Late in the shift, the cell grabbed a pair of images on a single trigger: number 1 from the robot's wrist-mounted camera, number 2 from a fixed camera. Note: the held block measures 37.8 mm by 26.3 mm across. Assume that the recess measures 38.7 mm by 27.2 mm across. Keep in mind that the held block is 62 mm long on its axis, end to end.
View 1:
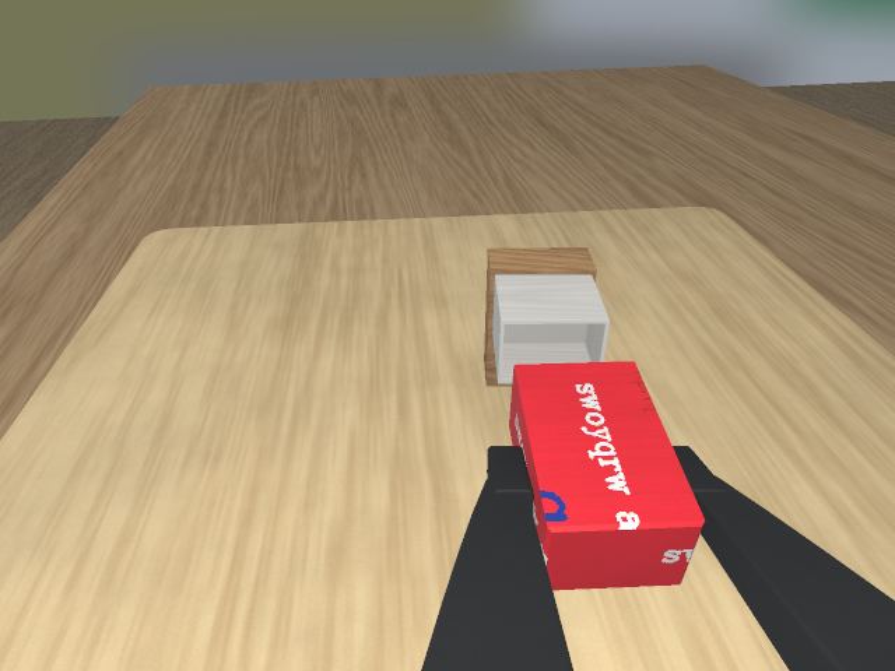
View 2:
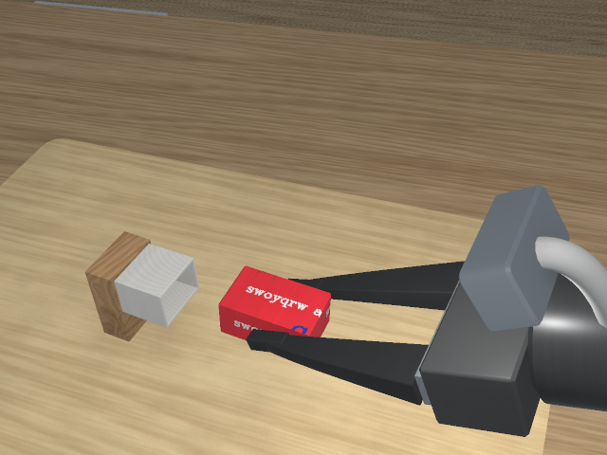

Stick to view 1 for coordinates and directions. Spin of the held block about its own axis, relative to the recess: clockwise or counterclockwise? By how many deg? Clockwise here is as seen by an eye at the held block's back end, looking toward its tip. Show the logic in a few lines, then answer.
Across its tip, its midline runs from (513, 394) to (623, 390)
Matched to the recess, that would run from (513, 394) to (623, 390)
So it's rolled about 0°
Answer: 0 degrees
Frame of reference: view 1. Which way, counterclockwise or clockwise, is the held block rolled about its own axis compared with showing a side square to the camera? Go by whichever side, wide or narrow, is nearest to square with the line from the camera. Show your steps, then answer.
Across its tip, its midline runs from (513, 394) to (623, 390)
Square to the camera, that would run from (515, 406) to (623, 377)
So it's rolled about 19° clockwise
Answer: clockwise
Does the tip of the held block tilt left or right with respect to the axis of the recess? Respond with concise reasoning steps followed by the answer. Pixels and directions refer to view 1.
Tip at (568, 392)
50 mm back along its center line: (606, 520)
If it were straight, that would be at (599, 511)
The difference has a component of 5.7 px right
At about 3.9 px/mm, that's 5.7 / 3.9 = 1.5 mm
Its back end leans asin(1.5 / 50) = 2° that way, so its tip points left
Answer: left
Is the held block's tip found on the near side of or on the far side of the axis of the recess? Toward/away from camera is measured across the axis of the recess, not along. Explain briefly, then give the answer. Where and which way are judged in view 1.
View 1: tip at (568, 392), recess at (552, 353)
View 2: tip at (232, 297), recess at (180, 292)
Let g be the gap along the axis, d the offset away from view 1's camera, and s the offset to the right in view 1
s ≈ 2.5 mm
In view 1 it looks 13.5 mm out along the axis: 0.58 g + 0.81 d - 0.01 s = 13.5
In view 2 it looks 32.7 mm out along the axis: 0.88 g + 0.44 d + 0.17 s = 32.7
Solving: g = 44.1 mm, d = -14.9 mm
Answer: near side
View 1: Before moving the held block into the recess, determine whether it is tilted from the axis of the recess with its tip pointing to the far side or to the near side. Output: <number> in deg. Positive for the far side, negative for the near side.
-4
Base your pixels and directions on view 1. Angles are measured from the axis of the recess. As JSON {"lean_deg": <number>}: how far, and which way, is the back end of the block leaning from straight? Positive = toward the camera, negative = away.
{"lean_deg": -4}
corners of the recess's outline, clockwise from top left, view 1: (504, 324), (605, 323), (597, 380), (501, 380)
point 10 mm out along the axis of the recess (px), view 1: (555, 368)
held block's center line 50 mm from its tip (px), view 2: (302, 321)
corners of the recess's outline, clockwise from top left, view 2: (192, 260), (198, 288), (168, 325), (161, 297)
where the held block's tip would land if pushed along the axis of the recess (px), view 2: (176, 278)
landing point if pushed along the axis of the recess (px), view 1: (550, 321)
